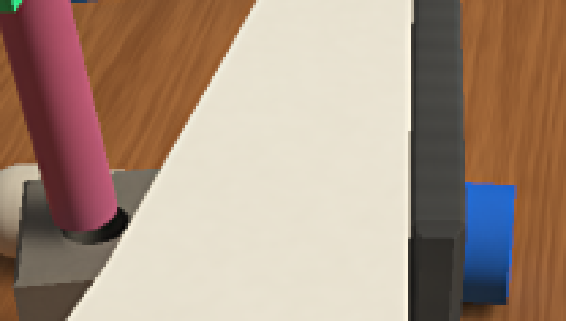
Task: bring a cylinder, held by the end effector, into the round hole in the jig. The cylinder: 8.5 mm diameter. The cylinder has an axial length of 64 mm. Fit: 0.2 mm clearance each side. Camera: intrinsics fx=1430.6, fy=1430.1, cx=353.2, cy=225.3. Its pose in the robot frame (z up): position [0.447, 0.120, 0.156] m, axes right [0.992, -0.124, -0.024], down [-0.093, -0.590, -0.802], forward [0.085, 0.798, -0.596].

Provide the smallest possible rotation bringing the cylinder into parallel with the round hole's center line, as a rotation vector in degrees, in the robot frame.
[-4, 3, 0]
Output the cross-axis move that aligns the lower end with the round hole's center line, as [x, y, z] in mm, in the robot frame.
[1.0, -0.1, 0.0]
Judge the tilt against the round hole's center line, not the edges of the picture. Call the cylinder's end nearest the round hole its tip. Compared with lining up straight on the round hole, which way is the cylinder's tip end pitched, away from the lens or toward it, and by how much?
Away from the lens, 4°
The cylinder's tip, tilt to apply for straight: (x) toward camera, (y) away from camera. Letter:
x
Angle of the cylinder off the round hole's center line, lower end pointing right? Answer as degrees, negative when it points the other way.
4
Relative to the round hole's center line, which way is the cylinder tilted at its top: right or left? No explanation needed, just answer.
left
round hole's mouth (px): [95, 223]
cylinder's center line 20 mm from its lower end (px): [53, 87]
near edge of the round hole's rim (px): [98, 243]
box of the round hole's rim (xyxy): [61, 203, 129, 244]
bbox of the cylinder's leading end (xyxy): [58, 197, 112, 232]
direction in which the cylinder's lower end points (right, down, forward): [0.07, 0.75, 0.65]
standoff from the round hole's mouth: 0.15 cm
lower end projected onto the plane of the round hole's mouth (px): [87, 223]
